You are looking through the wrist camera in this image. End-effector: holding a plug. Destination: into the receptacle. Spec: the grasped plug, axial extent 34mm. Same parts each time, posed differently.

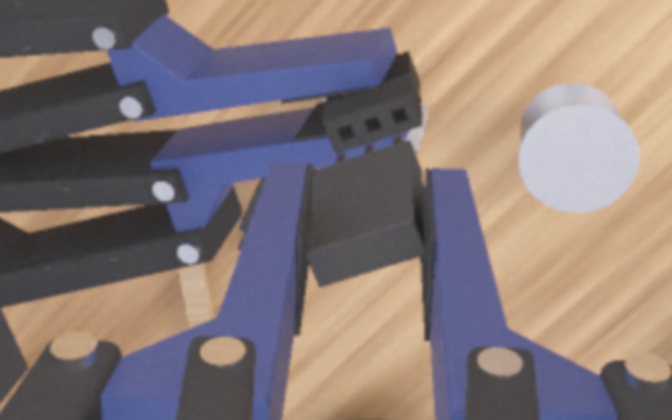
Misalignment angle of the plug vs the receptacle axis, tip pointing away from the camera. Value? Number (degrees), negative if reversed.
0
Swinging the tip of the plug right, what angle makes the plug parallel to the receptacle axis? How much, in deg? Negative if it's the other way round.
0
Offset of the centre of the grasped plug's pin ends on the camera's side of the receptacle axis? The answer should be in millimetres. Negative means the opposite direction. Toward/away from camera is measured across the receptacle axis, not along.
0.1
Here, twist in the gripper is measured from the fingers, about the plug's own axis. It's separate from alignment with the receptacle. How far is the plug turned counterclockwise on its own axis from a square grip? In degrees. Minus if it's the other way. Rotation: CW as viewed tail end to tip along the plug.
22
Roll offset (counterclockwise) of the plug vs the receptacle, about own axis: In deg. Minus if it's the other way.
0
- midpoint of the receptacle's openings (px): (372, 125)
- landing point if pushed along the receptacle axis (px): (371, 124)
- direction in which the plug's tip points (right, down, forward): [0.01, -0.30, 0.96]

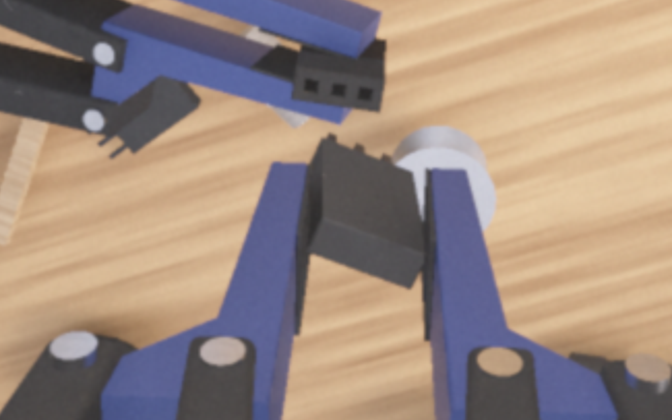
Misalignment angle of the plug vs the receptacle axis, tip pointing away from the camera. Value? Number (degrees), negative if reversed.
0
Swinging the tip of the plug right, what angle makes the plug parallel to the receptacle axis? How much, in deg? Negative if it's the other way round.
4
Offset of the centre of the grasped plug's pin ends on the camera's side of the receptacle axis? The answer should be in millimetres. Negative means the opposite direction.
-2.7
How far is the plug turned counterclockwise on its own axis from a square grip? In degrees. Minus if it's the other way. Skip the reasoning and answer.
-22
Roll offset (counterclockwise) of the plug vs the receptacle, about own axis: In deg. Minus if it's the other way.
-15
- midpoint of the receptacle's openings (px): (338, 90)
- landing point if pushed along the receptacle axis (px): (361, 106)
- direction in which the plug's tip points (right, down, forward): [-0.06, -0.30, 0.95]

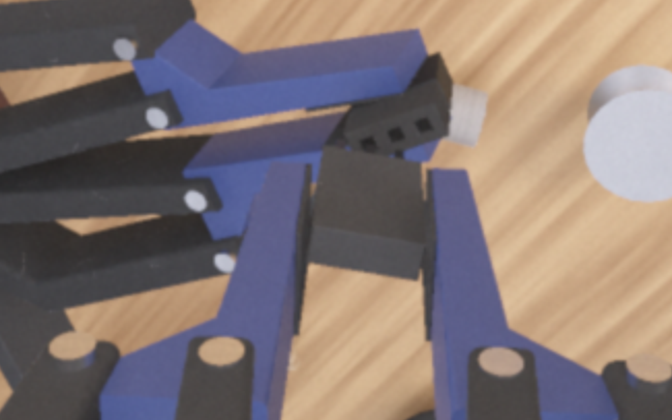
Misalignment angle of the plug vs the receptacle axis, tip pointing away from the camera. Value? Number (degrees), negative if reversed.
3
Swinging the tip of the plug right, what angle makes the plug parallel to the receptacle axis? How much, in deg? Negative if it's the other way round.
5
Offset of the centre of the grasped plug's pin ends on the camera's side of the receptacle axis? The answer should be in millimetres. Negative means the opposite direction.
-2.7
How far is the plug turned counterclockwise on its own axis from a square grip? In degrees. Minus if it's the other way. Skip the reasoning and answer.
-8
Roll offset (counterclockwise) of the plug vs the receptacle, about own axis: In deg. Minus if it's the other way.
-34
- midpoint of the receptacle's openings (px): (395, 135)
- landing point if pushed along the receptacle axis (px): (370, 145)
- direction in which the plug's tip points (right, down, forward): [0.01, -0.30, 0.96]

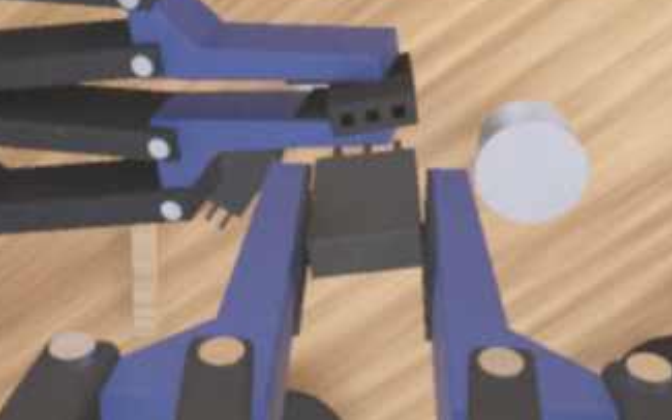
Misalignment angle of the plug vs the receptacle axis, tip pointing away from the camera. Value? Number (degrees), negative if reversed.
0
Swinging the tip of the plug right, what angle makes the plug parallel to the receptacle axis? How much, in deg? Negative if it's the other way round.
0
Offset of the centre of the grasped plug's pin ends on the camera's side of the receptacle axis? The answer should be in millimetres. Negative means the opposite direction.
4.9
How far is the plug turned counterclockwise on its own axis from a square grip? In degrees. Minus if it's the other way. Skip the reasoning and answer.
9
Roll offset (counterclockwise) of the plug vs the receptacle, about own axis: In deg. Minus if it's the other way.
-3
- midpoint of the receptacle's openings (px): (372, 116)
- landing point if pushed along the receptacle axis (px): (368, 93)
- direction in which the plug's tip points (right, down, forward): [-0.01, -0.31, 0.95]
